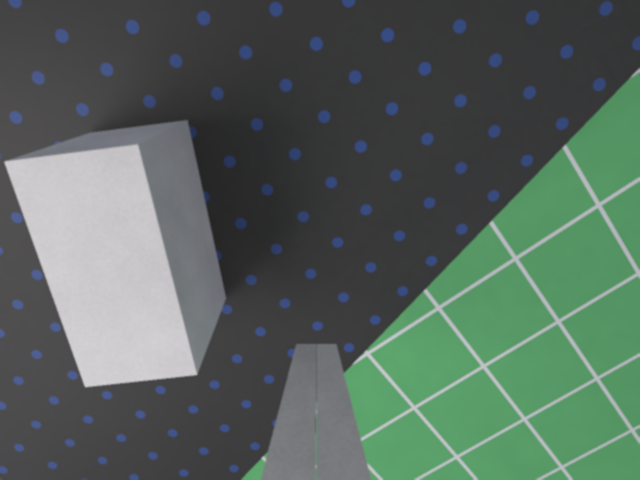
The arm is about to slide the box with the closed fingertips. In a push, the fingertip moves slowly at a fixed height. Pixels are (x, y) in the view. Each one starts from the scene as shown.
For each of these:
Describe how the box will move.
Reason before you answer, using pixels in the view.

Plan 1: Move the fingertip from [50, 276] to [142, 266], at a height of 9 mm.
Center of mass: [139, 244]
Looking along the push, its line passes 13 mm right of the center of mass.
Pushing on the right turns it counterclockwise.
Answer: It slides, and turns counterclockwise by about 25° (seen from above).

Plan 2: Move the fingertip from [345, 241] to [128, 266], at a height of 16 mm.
Center of mass: [139, 244]
Looking along the push, its line passes 10 mm left of the center of mass.
Pushing on the left turns it clockwise.
Answer: It slides, and turns clockwise by about 40° (seen from above).

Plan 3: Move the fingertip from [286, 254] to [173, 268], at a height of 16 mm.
Center of mass: [139, 244]
Looking along the push, its line passes 13 mm left of the center of mass.
Pushing on the left turns it clockwise.
Answer: It slides, and turns clockwise by about 25° (seen from above).
